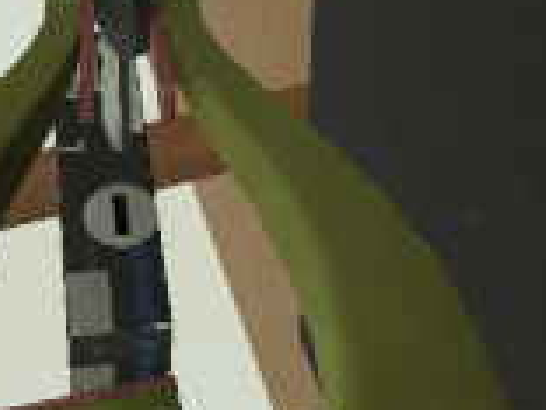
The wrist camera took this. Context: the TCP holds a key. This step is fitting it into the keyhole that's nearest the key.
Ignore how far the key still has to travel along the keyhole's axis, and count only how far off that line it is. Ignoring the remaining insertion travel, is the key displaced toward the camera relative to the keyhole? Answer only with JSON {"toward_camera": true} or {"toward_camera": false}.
{"toward_camera": false}
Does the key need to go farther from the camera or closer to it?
Closer to the camera, by 4.7 mm.
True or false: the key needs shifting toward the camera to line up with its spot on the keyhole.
True
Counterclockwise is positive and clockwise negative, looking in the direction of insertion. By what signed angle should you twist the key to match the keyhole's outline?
-21°
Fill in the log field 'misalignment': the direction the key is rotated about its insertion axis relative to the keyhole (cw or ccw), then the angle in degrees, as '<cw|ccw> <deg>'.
ccw 21
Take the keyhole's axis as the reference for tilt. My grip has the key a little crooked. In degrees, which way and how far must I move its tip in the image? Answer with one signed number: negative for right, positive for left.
2°
